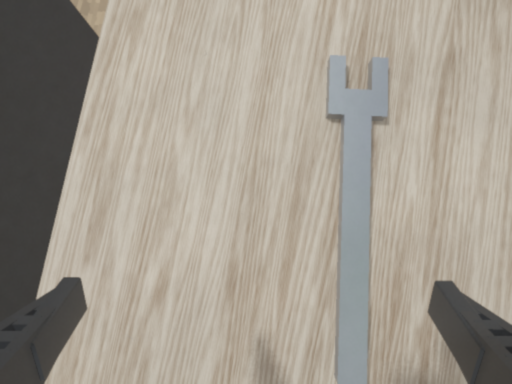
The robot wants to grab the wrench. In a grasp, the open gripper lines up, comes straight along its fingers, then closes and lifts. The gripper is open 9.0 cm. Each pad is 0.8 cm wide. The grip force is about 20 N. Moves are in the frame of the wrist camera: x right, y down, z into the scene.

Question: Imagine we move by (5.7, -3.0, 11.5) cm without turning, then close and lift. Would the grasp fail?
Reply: No.
